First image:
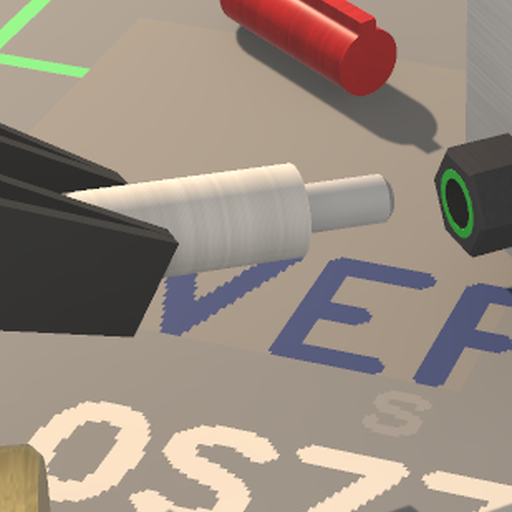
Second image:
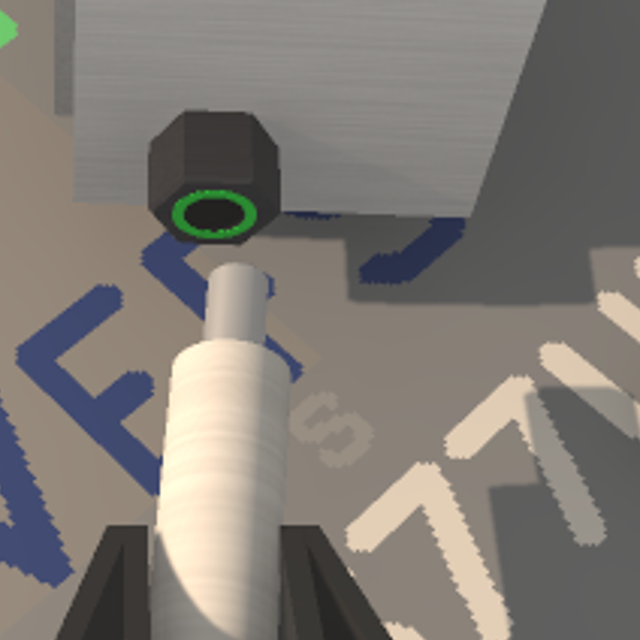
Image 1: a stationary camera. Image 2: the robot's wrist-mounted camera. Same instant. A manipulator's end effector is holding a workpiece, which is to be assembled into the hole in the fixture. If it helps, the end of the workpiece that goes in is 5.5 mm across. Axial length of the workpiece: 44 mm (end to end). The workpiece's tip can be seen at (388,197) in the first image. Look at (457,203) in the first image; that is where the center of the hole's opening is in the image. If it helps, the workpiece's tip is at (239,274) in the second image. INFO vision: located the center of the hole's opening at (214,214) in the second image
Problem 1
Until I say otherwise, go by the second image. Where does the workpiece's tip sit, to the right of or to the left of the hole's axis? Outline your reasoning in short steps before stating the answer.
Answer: Tip at (239,274), hole at (214,214)
Gap along the axis ≈ 9.7 mm
Pushed straight in, it lands at (238,188)
Its miss has a component of 23.9 px to the right
Scale that way ≈ 10.4 px/mm
Offset = 23.9 / 10.4 = 2.3 mm
Answer: right
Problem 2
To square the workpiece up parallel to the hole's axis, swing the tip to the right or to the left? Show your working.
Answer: Tip at (239,274)
30 mm back along its center line: (216,567)
If it were straight, that would be at (242,581)
The difference has a component of 26.0 px to the left
At about 12.23 px/mm, that's 26.0 / 12.23 = 2.1 mm
Its rear end leans asin(2.1 / 30) = 4° that way, so its tip points to the right
Answer: left
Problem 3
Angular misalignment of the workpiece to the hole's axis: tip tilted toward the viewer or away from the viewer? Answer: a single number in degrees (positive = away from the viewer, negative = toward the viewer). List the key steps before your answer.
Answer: Tip at (239,274)
30 mm back along its center line: (216,567)
If it were straight, that would be at (242,581)
The difference has a component of 11.2 px toward the viewer
At about 4.79 px/mm, that's 11.2 / 4.79 = 2.3 mm
Its rear end leans asin(2.3 / 30) = 4° that way, so its tip points away from the viewer
Answer: +4
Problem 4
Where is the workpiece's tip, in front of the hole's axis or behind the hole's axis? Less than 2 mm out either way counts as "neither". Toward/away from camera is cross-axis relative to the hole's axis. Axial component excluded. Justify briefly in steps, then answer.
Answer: The second image: tip at (239,274), hole at (214,214)
The first image: tip at (388,197), hole at (457,203)
Let g be the gap along the axis, d the offset away from the second image's camera, and s the offset to the right in the second image
s ≈ 2.3 mm
In the second image it looks 5.5 mm out along the axis: 0.82 g + 0.57 d = 5.5
In the first image it looks -2.6 mm across the axis (down is positive): 0.87 d + 0.5 s = -2.6
Solving: g = 9.7 mm, d = -4.3 mm
Answer: in front
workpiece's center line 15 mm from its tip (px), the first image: (260,215)
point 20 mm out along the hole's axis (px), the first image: (298,244)
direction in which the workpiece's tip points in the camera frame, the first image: [0.91, -0.15, 0.39]
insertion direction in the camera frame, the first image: [0.88, -0.25, 0.40]
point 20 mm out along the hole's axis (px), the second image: (214,395)
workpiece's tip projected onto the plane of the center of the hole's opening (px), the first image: (465,177)
